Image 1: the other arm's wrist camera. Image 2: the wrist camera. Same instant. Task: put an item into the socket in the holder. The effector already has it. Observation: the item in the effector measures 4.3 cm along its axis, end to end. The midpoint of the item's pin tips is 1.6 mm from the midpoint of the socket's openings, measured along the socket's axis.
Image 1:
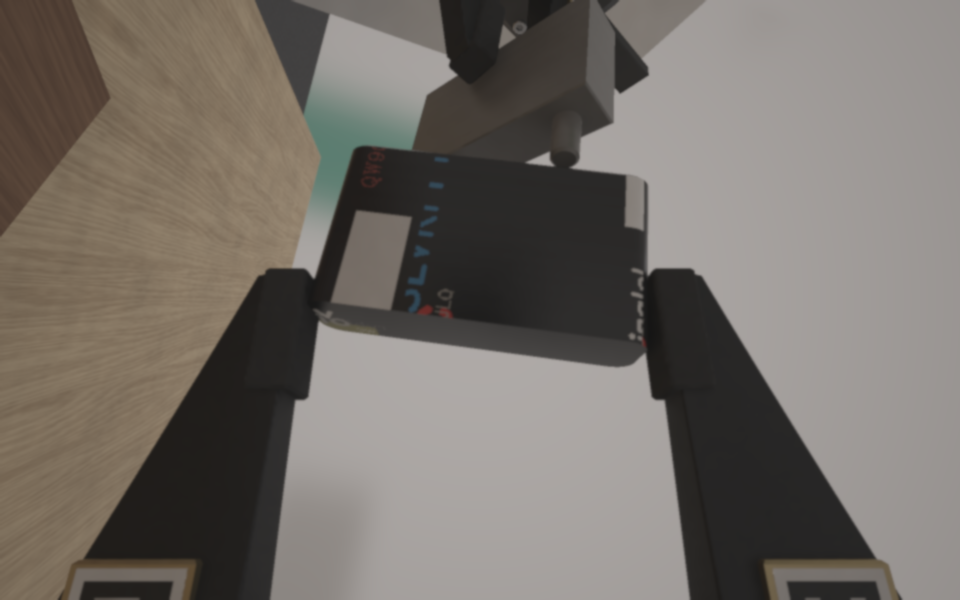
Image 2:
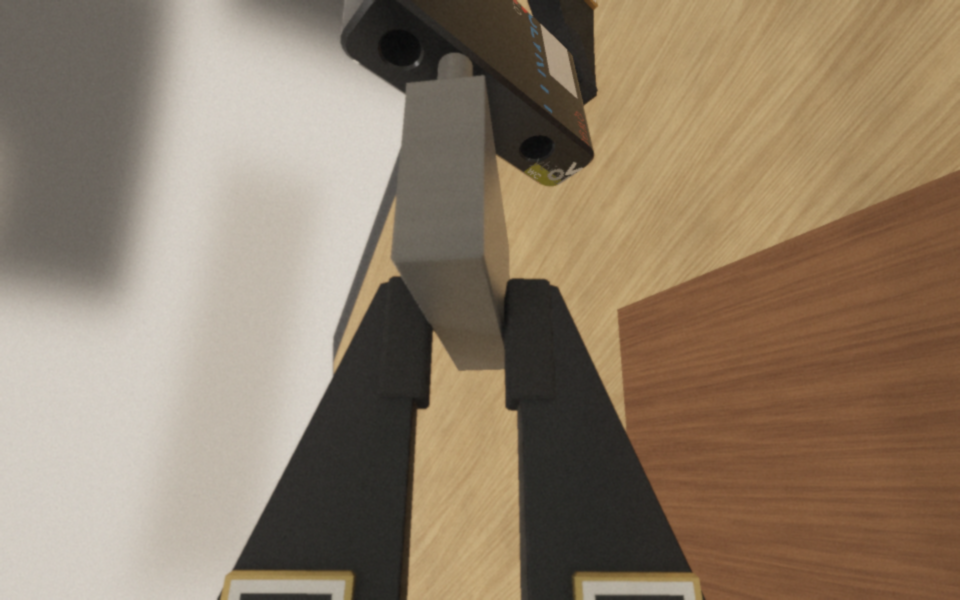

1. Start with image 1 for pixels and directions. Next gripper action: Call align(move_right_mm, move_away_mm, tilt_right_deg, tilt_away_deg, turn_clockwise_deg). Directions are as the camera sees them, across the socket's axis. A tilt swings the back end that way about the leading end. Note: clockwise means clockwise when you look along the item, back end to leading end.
align(3.3, -6.2, 0, -6, -40)
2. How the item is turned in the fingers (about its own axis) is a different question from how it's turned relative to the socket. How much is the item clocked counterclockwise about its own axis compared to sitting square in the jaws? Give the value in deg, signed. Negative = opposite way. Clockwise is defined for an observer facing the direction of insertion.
9
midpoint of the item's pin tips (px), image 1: [492, 191]
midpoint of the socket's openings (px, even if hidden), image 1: [509, 182]
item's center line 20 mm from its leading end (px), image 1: [502, 127]
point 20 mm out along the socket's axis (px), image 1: [519, 109]
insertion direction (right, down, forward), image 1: [-0.14, 0.91, -0.39]
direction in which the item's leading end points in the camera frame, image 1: [-0.14, 0.87, -0.47]
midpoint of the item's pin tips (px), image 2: [470, 137]
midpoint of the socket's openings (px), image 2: [476, 105]
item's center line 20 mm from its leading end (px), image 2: [468, 218]
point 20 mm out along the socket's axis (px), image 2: [482, 182]
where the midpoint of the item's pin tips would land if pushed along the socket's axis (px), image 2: [470, 132]
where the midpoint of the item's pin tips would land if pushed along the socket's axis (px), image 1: [491, 196]
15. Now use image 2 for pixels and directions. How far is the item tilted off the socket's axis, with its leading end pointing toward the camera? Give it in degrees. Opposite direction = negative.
4
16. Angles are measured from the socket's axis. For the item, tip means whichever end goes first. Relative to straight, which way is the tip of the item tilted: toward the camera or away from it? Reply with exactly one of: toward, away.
toward
